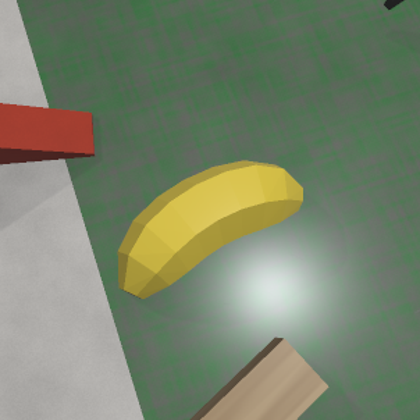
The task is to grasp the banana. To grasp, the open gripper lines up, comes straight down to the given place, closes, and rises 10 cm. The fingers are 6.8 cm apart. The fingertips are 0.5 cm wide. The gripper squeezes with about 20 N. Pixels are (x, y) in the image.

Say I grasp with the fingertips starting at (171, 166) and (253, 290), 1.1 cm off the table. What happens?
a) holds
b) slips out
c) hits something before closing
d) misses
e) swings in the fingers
a
